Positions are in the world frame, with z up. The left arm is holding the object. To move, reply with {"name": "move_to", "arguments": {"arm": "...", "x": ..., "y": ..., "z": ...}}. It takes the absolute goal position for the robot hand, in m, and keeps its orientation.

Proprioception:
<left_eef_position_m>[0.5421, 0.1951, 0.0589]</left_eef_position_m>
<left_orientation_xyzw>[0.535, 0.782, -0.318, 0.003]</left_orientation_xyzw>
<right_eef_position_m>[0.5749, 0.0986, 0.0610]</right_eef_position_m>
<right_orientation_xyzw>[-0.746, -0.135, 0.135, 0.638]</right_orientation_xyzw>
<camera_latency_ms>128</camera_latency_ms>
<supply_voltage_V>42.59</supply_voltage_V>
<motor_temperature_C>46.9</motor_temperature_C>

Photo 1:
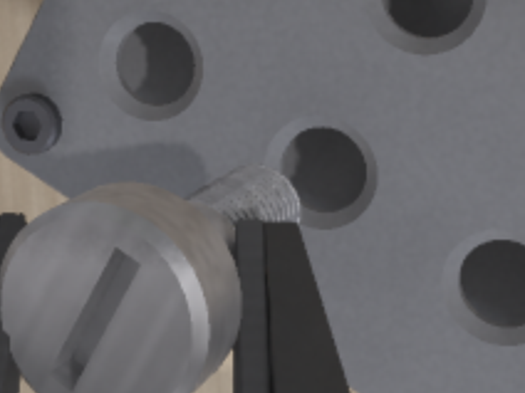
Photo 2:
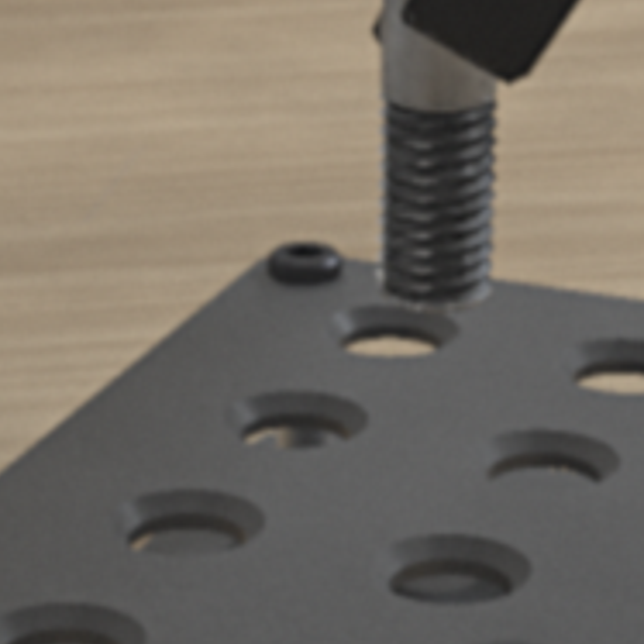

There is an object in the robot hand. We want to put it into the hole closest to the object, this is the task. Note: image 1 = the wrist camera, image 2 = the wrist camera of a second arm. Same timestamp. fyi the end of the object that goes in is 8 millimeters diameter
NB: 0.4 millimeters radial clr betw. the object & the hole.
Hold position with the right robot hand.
{"name": "move_to", "arguments": {"arm": "right", "x": 0.5749, "y": 0.0986, "z": 0.0610}}
